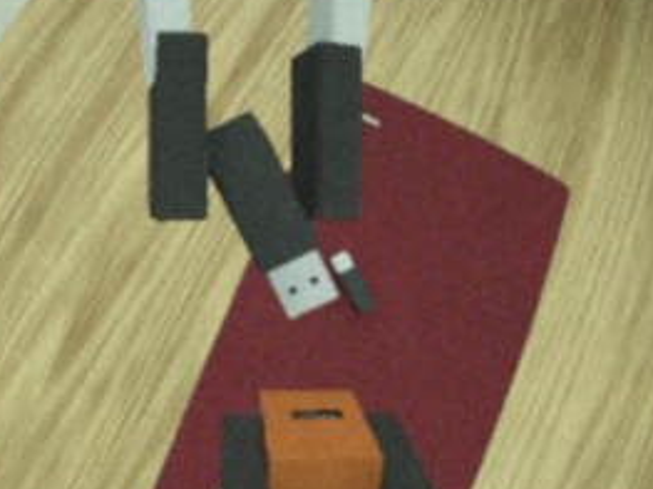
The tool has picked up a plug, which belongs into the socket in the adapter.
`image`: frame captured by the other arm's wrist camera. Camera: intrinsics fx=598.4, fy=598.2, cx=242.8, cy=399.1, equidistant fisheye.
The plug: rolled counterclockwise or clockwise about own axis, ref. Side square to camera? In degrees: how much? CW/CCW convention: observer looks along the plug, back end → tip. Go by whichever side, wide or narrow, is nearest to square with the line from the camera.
0 deg
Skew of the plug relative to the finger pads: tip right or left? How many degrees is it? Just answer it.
right, 26 deg
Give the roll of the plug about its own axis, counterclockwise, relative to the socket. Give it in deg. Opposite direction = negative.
-2
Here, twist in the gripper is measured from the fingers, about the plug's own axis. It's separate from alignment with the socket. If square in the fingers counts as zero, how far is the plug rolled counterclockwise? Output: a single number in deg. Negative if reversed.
-17
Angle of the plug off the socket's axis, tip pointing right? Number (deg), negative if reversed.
27
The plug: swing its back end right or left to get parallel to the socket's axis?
right
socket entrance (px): (317, 414)
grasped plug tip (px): (313, 306)
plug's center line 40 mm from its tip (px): (233, 146)
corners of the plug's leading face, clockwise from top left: (289, 315), (336, 293), (338, 296), (290, 319)
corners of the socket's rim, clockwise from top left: (290, 410), (341, 410), (344, 418), (292, 419)
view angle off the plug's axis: 77 deg
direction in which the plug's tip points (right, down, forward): [0.45, 0.84, 0.31]
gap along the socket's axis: 27.3 mm
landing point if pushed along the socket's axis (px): (308, 416)
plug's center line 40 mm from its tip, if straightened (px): (318, 127)
